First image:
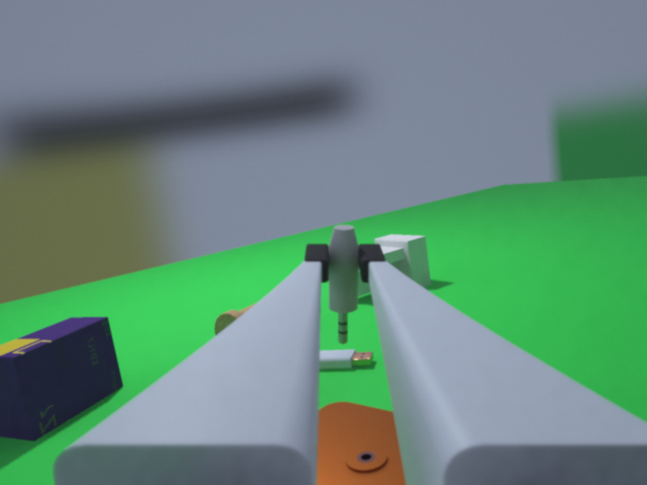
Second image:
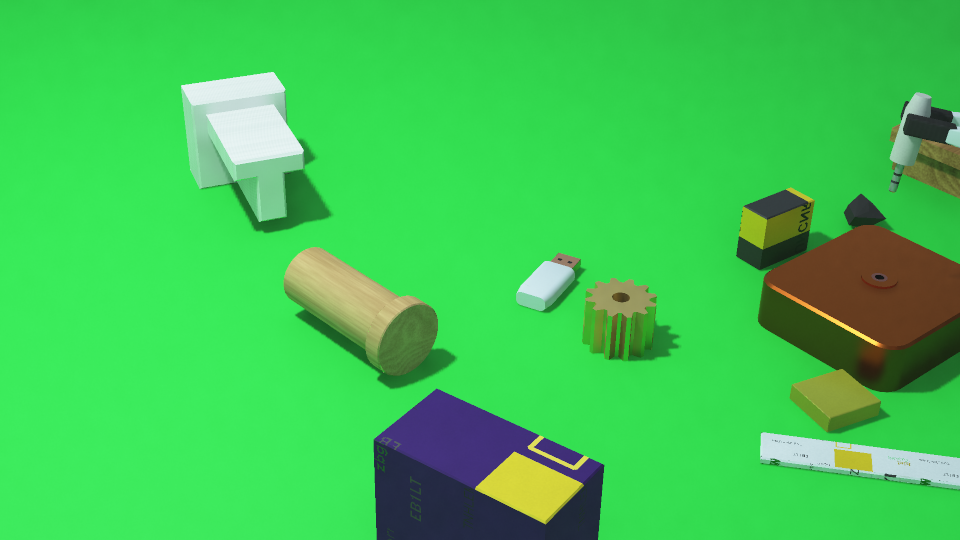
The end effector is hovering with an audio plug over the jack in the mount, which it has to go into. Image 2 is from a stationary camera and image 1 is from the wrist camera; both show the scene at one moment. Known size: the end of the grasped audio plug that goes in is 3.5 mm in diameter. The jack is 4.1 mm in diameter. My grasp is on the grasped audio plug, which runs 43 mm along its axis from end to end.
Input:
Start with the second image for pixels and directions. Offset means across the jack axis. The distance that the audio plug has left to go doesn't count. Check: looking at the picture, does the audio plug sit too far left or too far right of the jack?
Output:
Too far left
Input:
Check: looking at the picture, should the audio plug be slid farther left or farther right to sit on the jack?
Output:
Farther right
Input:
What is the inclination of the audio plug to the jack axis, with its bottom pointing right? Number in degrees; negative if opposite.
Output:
-6
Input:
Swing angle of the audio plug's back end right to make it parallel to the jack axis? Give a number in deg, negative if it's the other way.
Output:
-6
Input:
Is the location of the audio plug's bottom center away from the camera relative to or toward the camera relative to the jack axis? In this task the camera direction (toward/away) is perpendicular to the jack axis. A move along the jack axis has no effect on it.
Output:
Toward
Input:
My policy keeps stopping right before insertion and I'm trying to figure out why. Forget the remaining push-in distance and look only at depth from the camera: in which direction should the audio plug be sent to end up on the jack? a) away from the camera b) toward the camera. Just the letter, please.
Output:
a
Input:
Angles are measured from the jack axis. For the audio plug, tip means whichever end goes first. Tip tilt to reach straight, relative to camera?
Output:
9° away from the camera.
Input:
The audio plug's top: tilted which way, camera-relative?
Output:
Away from the camera.
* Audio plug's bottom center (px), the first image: (342, 342)
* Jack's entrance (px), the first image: (366, 457)
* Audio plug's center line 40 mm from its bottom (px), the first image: (343, 237)
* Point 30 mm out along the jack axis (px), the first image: (355, 382)
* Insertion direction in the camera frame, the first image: [0.14, 0.98, 0.16]
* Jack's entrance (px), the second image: (879, 277)
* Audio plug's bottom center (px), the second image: (892, 191)
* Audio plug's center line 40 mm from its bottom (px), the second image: (920, 103)
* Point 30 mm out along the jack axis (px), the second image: (891, 219)
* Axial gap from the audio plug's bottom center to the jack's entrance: 44.7 mm
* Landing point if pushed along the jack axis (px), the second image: (874, 279)
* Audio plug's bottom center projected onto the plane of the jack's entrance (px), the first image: (359, 454)
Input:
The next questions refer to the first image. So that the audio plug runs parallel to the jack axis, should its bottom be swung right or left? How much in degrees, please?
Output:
Right, 8°
